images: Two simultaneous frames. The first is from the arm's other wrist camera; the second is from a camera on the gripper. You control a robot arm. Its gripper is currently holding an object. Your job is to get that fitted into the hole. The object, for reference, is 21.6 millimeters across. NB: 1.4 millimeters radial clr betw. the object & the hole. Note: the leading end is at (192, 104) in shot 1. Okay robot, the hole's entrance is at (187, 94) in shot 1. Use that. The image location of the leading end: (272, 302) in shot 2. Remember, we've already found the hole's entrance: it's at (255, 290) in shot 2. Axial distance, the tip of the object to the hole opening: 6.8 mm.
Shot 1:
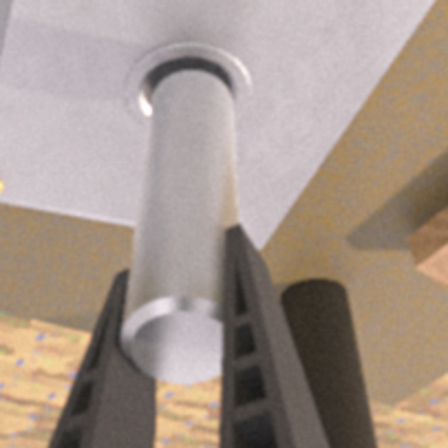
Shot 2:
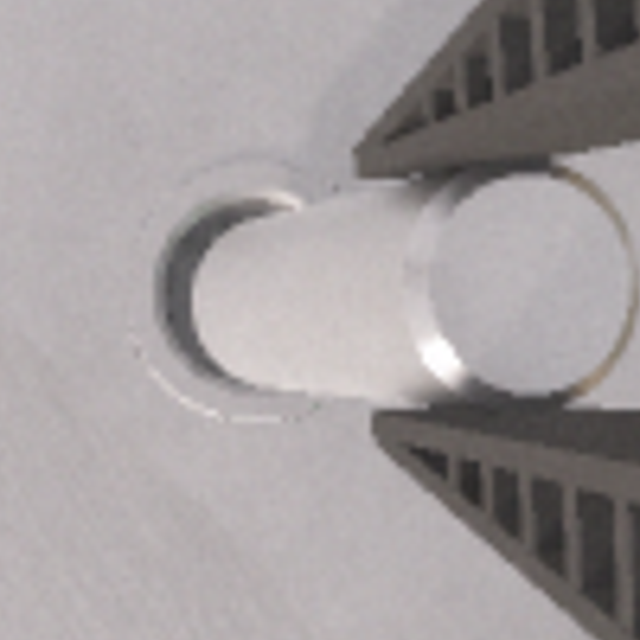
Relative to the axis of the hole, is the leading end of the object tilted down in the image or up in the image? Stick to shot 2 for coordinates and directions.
up

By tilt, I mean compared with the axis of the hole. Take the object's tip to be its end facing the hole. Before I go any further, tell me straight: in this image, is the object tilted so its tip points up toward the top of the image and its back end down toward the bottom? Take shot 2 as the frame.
Yes
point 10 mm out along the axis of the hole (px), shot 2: (256, 284)
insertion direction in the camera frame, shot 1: [-0.04, -0.75, 0.66]
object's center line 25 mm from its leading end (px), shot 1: (190, 156)

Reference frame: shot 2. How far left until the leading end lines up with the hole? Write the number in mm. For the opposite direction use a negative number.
2.1

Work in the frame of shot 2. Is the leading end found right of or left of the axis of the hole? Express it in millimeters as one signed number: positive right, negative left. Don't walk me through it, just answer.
2.1
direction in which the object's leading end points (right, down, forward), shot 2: [-0.24, 0.01, 0.97]
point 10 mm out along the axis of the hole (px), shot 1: (189, 119)
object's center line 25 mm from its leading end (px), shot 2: (328, 298)
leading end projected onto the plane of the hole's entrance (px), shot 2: (271, 305)

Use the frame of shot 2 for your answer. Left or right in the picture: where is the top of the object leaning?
Right

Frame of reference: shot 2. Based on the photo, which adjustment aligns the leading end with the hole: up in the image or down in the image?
up

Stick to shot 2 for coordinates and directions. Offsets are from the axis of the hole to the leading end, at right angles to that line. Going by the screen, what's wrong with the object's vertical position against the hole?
It's low
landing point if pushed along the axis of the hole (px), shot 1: (191, 86)
